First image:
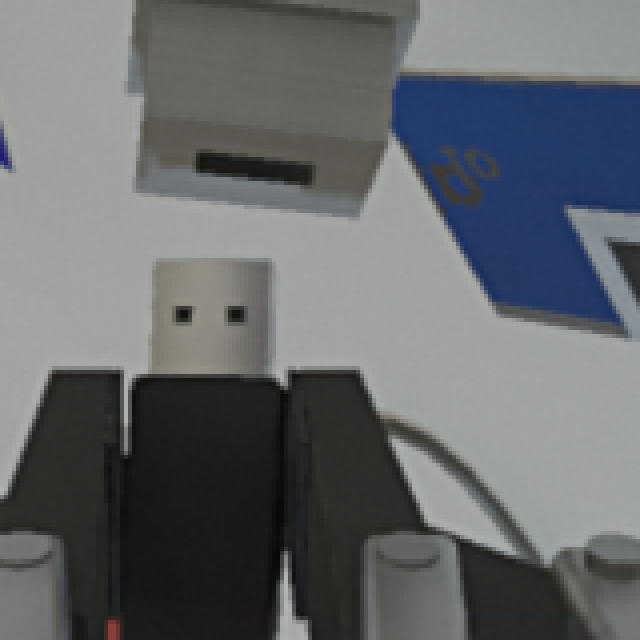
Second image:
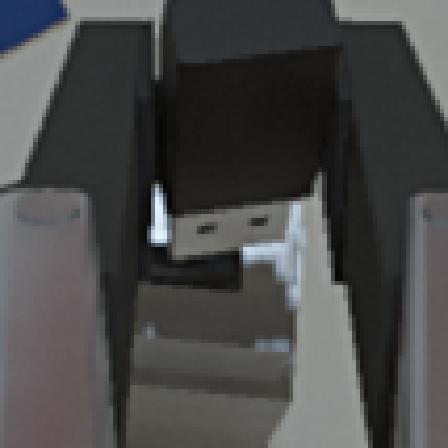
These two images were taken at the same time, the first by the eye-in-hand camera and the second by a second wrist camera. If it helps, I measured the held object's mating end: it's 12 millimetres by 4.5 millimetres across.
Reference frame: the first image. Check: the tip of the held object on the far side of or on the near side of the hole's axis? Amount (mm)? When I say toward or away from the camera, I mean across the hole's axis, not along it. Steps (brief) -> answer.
The first image: tip at (216, 265), hole at (255, 169)
The second image: tip at (225, 231), hole at (186, 265)
Let g be the gap along the axis, d the offset away from the first image's camera, and s the offset to the right in the first image
s ≈ -3.1 mm
In the first image it looks 9.8 mm out along the axis: 0.88 g + 0.48 d + 0.01 s = 9.8
In the second image it looks 4.3 mm out along the axis: 0.32 g + 0.92 d - 0.21 s = 4.3
Solving: g = 11.1 mm, d = 0.1 mm
Answer: far side, 0.1 mm

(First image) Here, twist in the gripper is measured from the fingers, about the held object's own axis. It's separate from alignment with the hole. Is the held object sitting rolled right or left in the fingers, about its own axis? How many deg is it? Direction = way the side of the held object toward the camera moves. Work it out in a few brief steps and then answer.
Across its tip, its midline runs from (157, 266) to (275, 265)
Square in the fingers, that would run from (156, 263) to (276, 268)
So it's rolled about 11° left
Answer: left, 11 deg

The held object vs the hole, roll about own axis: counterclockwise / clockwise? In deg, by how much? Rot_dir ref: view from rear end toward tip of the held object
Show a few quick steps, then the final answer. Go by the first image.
Across its tip, its midline runs from (157, 266) to (275, 265)
Matched to the hole, that would run from (156, 261) to (275, 270)
So it's rolled about 15° counterclockwise
Answer: counterclockwise, 15 deg

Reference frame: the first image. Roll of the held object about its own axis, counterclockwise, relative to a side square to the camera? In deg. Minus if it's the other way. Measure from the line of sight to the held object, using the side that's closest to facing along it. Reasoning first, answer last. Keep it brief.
Across its tip, its midline runs from (157, 266) to (275, 265)
Square to the camera, that would run from (156, 263) to (276, 268)
So it's rolled about 11° counterclockwise
Answer: 11

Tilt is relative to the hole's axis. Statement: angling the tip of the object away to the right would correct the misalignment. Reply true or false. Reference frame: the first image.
true

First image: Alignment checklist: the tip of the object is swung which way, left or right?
left

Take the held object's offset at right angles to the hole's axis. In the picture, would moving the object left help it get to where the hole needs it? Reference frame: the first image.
No

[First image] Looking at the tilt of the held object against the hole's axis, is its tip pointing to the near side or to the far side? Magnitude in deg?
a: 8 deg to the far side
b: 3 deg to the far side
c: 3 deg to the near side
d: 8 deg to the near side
d

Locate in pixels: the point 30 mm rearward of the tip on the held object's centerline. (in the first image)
(202, 567)

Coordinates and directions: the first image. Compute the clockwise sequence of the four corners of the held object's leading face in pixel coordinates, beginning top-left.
(152, 259), (272, 258), (278, 272), (161, 272)

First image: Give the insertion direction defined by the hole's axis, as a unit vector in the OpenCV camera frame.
[0.09, -0.94, 0.34]

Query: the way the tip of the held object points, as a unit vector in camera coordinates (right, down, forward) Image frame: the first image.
[0.05, -0.98, 0.20]

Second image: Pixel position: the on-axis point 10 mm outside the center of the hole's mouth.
(194, 235)

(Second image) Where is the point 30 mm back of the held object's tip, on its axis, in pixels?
(246, 74)

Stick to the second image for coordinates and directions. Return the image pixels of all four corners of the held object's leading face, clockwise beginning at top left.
(164, 220), (277, 204), (286, 242), (171, 259)

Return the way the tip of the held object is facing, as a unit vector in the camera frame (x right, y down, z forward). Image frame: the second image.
[-0.06, 0.54, 0.84]

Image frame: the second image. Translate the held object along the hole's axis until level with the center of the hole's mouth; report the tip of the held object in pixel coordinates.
(215, 265)

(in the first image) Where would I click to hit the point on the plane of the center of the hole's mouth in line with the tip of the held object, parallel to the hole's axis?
(225, 167)
